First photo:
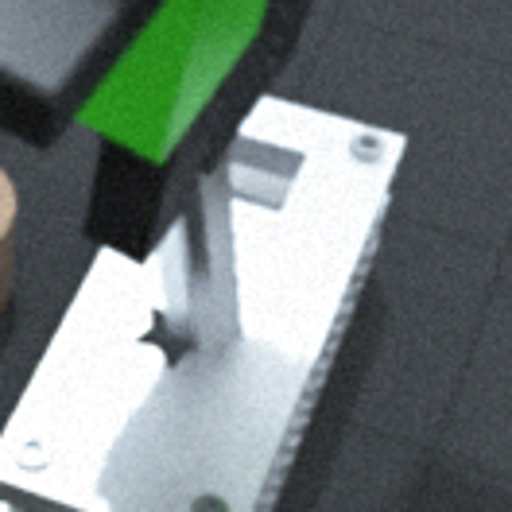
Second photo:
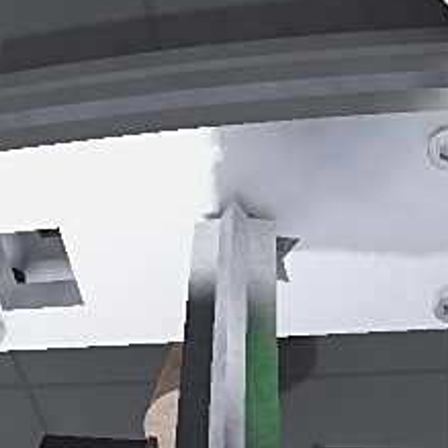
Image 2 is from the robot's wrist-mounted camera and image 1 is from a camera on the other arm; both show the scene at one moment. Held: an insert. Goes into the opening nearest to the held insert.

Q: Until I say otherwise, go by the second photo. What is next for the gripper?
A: Swing the insert's back end 7° left and 6° toward the camera, pivoting on its tip. Turn it 7° counterclockwise, as seen from its back end. Shift the insert 3.9 mm right and 4.0 mm away from the camera. Then slide it straight in.
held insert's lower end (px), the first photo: (208, 328)
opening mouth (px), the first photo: (173, 333)
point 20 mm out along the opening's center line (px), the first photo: (181, 251)
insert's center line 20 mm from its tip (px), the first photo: (199, 248)
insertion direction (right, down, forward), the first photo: [0.01, 0.53, 0.85]
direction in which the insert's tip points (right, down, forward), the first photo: [0.16, 0.51, 0.85]
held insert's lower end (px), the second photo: (235, 232)
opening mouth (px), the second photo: (257, 254)
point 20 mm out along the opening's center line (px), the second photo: (241, 338)
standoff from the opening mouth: 1.1 mm
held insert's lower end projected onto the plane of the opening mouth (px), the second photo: (236, 228)
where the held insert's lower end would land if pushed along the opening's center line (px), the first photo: (207, 332)
